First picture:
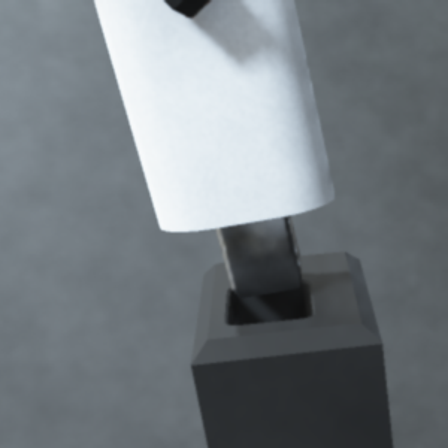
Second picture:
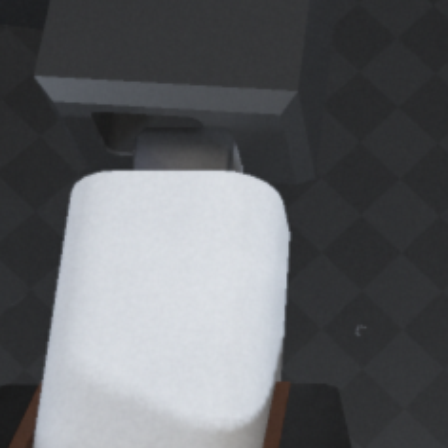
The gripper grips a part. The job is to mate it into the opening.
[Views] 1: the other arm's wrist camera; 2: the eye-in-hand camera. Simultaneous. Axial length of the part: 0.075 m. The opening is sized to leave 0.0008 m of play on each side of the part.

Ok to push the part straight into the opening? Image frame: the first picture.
Not yet. Tilt the part's rear end 5° right and 4° closer to the camera, pivoting on its leading end. Move the part 5.9 mm closer to the camera. Then push it straight in.

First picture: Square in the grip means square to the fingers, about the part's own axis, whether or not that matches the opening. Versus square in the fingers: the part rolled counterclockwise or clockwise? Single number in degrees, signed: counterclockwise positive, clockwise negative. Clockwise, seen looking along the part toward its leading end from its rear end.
0
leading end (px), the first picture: (269, 281)
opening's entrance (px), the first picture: (269, 301)
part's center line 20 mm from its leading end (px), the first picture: (237, 149)
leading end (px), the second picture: (191, 145)
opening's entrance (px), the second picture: (152, 136)
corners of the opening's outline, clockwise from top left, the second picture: (87, 112), (198, 118), (213, 159), (108, 153)
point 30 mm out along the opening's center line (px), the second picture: (119, 326)
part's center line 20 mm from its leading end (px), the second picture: (178, 264)
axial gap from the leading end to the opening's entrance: 0.9 mm
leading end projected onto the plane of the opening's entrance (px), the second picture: (192, 139)
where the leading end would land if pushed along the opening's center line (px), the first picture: (270, 287)

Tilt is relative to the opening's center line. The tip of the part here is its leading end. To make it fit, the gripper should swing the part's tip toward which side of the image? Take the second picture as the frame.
Right

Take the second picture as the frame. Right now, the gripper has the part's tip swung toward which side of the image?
Left

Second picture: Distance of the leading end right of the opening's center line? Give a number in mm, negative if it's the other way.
5.7

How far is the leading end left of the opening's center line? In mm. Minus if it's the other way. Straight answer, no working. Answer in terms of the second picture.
-5.7
